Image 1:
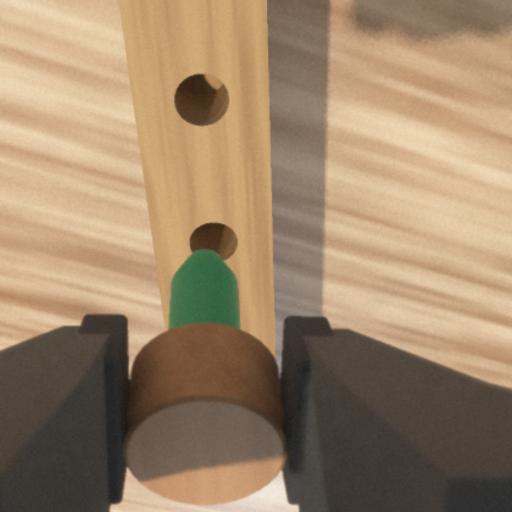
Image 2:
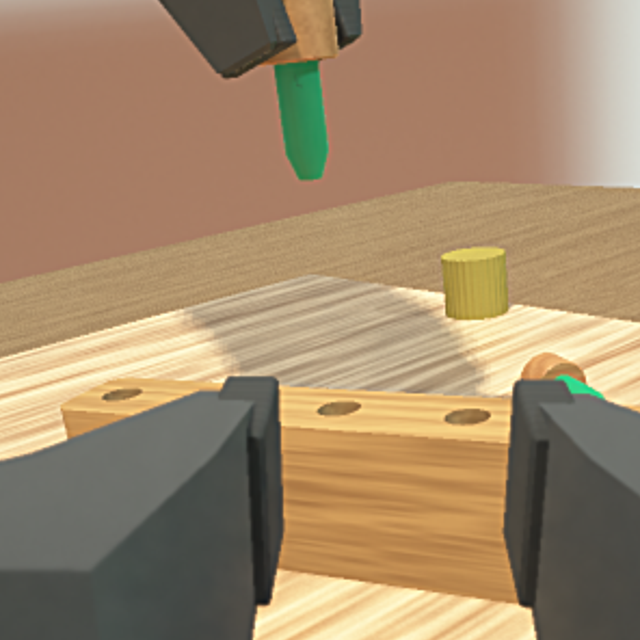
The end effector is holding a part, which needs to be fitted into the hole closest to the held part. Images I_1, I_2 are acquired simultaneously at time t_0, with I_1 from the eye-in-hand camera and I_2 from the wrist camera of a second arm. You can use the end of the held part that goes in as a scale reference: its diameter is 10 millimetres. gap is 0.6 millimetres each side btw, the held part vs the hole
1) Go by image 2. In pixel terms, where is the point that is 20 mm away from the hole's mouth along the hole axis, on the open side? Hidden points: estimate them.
(329, 331)

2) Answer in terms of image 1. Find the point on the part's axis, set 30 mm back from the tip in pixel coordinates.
(205, 403)

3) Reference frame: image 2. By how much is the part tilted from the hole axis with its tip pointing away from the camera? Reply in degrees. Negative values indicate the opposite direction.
0

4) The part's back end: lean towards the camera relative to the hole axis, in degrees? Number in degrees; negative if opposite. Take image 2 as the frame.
0

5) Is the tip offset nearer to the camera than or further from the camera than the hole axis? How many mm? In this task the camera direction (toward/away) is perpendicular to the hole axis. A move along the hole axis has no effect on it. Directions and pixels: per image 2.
0 mm

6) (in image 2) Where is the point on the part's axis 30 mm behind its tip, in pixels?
(292, 39)

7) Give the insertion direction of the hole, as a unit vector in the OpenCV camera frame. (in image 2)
[0.10, 0.93, 0.36]

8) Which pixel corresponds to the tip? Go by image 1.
(204, 263)

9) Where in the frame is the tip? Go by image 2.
(310, 178)

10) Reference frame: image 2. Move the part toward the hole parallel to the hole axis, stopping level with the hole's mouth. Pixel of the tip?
(339, 408)

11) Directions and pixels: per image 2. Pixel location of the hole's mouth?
(338, 408)

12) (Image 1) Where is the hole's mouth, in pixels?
(201, 100)

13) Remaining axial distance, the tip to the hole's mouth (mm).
56 mm

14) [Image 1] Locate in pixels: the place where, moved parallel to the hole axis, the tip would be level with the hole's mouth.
(202, 100)

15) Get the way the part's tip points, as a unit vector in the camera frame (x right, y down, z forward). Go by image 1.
[-0.01, -0.67, 0.74]
